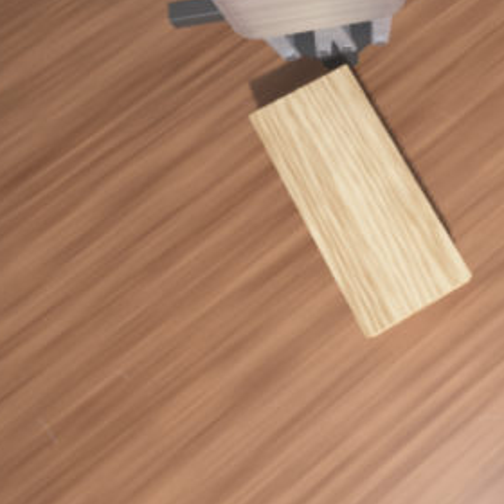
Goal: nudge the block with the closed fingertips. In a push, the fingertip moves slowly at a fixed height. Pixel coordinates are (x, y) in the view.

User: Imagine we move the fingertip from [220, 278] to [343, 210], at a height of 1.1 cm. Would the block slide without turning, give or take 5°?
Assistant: Yes

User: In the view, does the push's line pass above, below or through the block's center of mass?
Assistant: Through it

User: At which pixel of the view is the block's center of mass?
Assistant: [361, 201]
